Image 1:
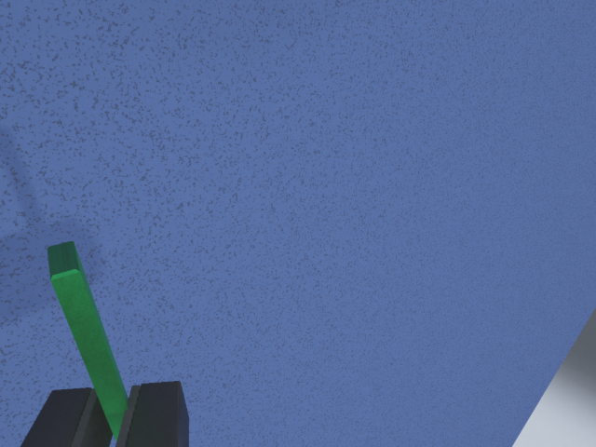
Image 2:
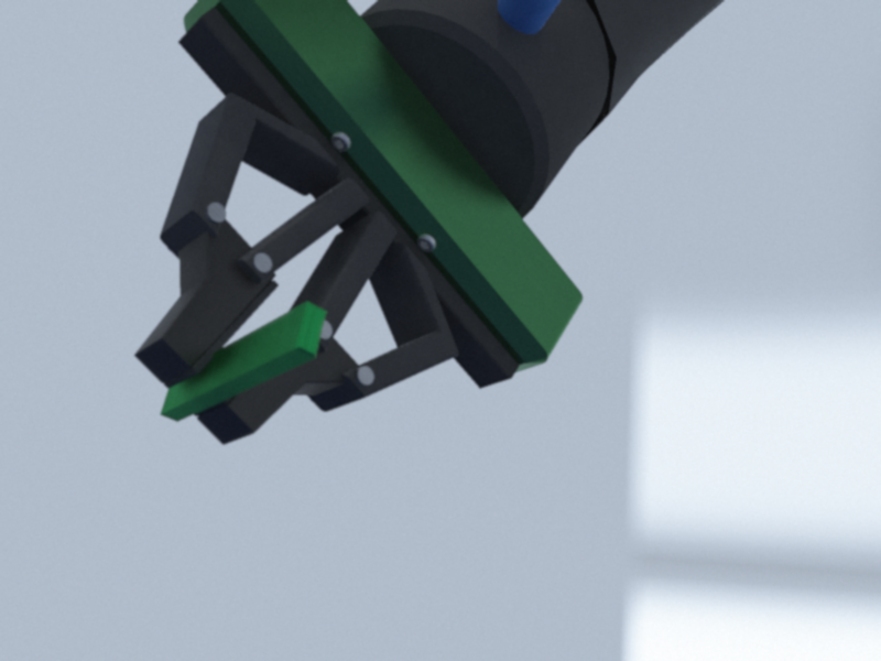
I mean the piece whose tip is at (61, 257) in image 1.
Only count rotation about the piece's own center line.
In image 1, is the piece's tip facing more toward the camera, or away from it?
toward
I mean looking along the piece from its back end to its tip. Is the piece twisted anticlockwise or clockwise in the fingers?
clockwise
